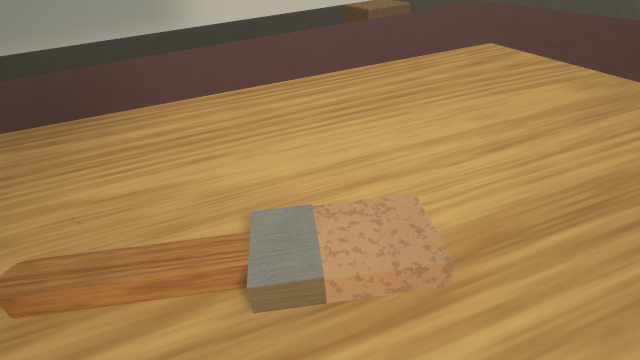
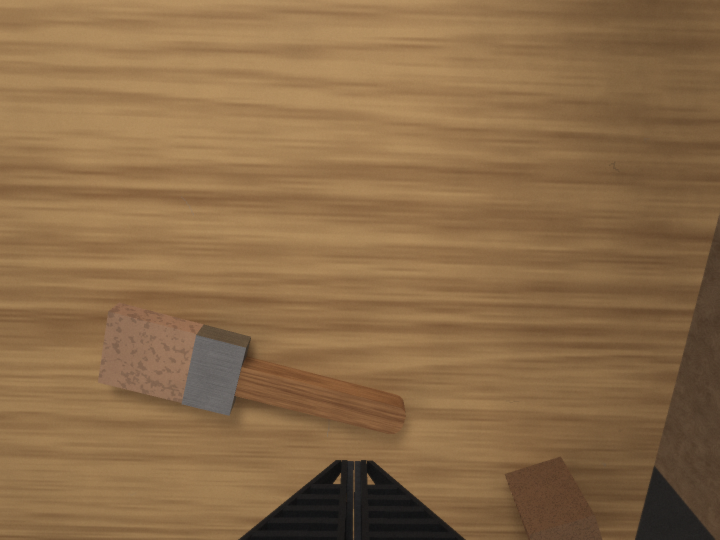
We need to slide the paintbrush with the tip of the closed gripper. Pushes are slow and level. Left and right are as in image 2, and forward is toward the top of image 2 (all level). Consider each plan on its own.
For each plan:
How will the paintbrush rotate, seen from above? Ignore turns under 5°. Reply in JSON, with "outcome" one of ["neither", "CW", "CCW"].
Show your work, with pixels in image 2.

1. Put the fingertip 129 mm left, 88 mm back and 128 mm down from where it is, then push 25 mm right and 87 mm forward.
Center of mass: (234, 374)
Path: (129, 441) to (154, 297)
Looking along the push, its line passes 48 mm left of the center of mass.
Pushing on the left turns it clockwise.
Answer: {"outcome": "CW"}

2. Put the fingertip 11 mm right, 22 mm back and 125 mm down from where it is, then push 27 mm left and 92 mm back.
Center of mass: (234, 374)
Path: (376, 338) to (328, 482)
Looking along the push, its line passes 67 mm left of the center of mass.
Pushing on the left turns it clockwise.
Answer: {"outcome": "CW"}

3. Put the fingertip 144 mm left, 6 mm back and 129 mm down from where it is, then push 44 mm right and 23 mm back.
Center of mass: (234, 374)
Path: (78, 305) to (168, 346)
Looking along the push, its line passes 2 mm right of the center of mass.
That leaves almost no lever to turn it.
Answer: {"outcome": "neither"}

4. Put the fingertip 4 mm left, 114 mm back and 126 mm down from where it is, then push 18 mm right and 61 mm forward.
Center of mass: (234, 374)
Path: (349, 480) to (381, 388)
Looking along the push, its line passes 79 mm right of the center of mass.
Pushing on the right turns it counterclockwise.
Answer: {"outcome": "CCW"}

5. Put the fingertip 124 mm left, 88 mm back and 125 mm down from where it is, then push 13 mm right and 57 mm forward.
Center of mass: (234, 374)
Path: (135, 443) to (144, 353)
Looking along the push, its line passes 48 mm left of the center of mass.
Pushing on the left turns it clockwise.
Answer: {"outcome": "CW"}
